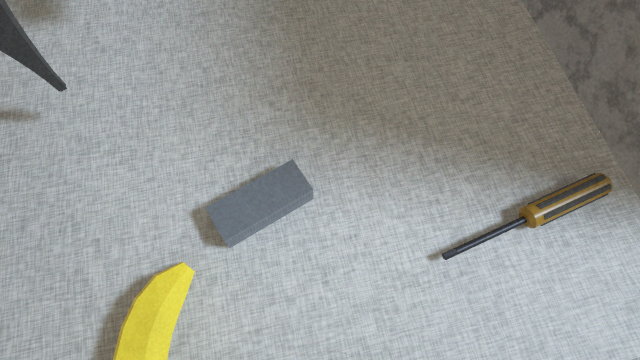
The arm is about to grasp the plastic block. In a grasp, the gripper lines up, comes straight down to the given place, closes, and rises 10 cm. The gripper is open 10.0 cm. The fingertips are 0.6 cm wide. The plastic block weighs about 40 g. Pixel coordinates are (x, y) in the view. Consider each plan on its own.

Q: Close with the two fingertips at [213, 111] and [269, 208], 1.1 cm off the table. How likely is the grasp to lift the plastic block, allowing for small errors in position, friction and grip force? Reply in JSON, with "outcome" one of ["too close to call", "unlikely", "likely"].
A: {"outcome": "unlikely"}

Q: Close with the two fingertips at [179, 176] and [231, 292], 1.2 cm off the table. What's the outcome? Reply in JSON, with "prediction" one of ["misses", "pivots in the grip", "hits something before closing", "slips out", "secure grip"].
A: {"prediction": "misses"}

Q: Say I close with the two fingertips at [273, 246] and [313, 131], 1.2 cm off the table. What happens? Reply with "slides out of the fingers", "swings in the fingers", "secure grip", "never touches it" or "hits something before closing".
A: slides out of the fingers

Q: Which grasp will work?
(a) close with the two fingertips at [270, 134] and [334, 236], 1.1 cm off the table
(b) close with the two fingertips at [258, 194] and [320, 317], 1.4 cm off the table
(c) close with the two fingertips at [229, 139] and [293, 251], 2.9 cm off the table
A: (a)

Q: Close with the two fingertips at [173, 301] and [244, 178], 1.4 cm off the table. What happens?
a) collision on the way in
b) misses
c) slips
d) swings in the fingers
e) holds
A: a

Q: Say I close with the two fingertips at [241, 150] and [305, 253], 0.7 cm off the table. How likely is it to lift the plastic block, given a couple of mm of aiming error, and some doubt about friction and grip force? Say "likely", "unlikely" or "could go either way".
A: likely
